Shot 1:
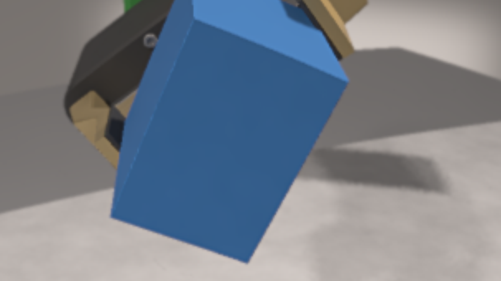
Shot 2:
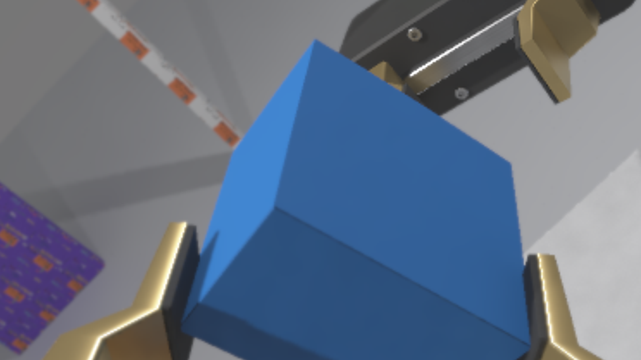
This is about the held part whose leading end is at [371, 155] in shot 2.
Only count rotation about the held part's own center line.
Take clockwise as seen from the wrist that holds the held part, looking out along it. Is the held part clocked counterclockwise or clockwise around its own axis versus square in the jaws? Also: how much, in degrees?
31° clockwise
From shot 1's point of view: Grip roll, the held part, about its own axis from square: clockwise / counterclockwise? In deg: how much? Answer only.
31° counterclockwise
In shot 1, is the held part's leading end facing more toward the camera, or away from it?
Toward
